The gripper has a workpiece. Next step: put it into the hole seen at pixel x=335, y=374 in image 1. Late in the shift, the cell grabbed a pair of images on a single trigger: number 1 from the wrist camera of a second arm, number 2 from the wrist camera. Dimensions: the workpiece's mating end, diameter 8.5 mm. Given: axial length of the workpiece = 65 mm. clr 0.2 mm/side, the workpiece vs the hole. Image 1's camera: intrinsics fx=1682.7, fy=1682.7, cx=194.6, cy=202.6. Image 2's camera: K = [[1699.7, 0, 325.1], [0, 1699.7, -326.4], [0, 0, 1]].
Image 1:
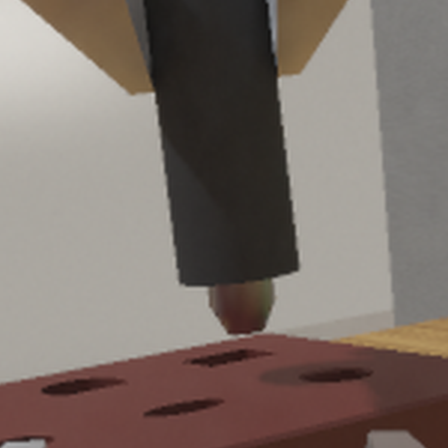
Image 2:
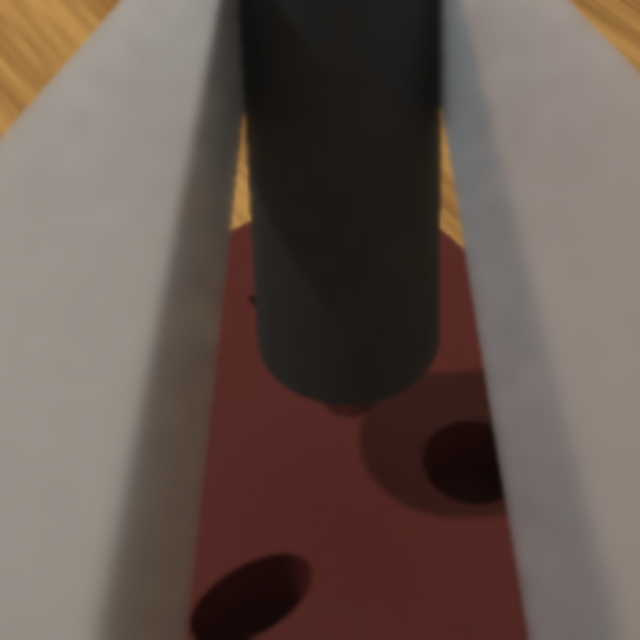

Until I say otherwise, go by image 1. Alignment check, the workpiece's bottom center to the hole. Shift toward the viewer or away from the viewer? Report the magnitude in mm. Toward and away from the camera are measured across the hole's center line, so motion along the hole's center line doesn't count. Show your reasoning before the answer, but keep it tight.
Image 1: bottom at [246, 331], hole at [335, 374]
Image 2: bottom at [350, 395], hole at [473, 458]
Let g be the gap along the axis, d the offset away from image 1's camera, and s the offset to the right in image 1
s ≈ -11.0 mm
In image 1 it looks 6.2 mm out along the axis: 0.98 g + 0.18 d = 6.2
In image 2 it looks 3.7 mm out along the axis: 0.66 g + 0.74 d + 0.09 s = 3.7
Solving: g = 6.2 mm, d = 0.8 mm
Answer: 0.8 mm toward
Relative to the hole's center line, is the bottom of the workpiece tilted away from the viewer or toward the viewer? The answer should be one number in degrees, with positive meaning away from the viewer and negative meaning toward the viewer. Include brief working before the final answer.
If it were straight, the workpiece would be seen about 81° from end-on
It's seen about 81° from end-on
Its rear end leans 81 - 81 = 0°
Answer: 0
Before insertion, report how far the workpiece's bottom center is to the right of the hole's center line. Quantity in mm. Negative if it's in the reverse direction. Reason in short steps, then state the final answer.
Bottom at [246, 331], hole at [335, 374]
Gap along the axis ≈ 6.3 mm
Pushed straight in, it lands at [250, 379]
Its miss has a component of 85.9 px to the left
Scale that way ≈ 7.83 px/mm
Offset = 85.9 / 7.83 = 11.0 mm
Answer: -11.0
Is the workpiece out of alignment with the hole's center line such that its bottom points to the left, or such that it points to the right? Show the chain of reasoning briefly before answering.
Bottom at [246, 331]
30 mm back along its center line: [217, 98]
If it were straight, that would be at [227, 97]
The difference has a component of 10.0 px to the left
At about 7.9 px/mm, that's 10.0 / 7.9 = 1.3 mm
Its rear end leans asin(1.3 / 30) = 2° that way, so its bottom points to the right
Answer: right
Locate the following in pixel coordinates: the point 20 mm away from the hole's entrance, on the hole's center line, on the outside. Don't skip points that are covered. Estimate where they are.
[324, 218]
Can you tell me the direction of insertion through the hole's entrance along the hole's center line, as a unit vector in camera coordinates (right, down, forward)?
[0.08, 0.99, 0.08]
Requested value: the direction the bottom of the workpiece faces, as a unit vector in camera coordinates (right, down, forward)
[0.12, 0.99, 0.08]
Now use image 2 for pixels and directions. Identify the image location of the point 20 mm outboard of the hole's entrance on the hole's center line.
[486, 283]
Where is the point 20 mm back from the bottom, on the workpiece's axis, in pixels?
[345, 214]
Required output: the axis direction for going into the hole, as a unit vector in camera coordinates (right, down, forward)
[-0.02, 0.91, 0.40]
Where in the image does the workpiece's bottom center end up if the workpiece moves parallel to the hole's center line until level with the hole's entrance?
[348, 448]
